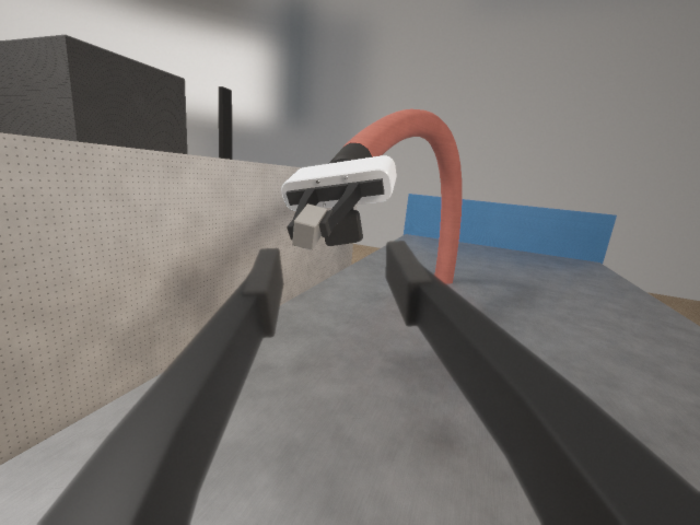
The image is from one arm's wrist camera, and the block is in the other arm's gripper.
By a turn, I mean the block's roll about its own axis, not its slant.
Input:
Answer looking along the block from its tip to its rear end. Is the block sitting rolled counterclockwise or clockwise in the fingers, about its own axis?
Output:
clockwise
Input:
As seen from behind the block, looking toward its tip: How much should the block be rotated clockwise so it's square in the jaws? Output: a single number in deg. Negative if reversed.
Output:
21.6
